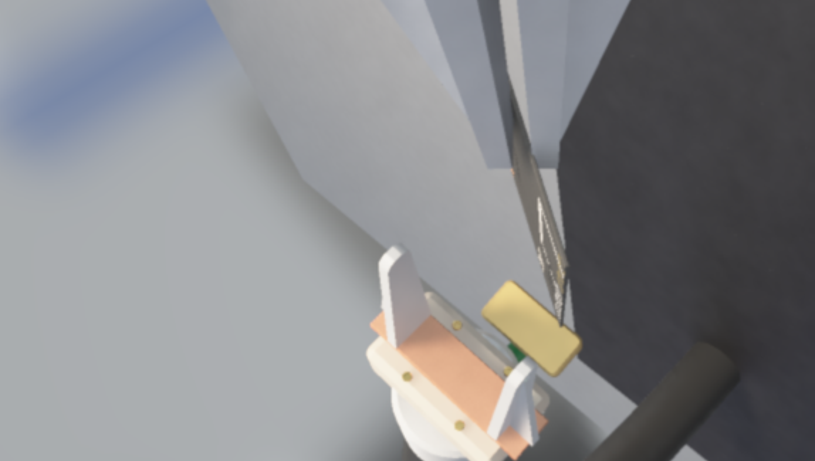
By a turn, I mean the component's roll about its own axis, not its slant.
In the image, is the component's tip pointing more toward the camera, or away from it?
Away
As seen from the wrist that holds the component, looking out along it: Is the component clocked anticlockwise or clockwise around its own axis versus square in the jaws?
Anticlockwise
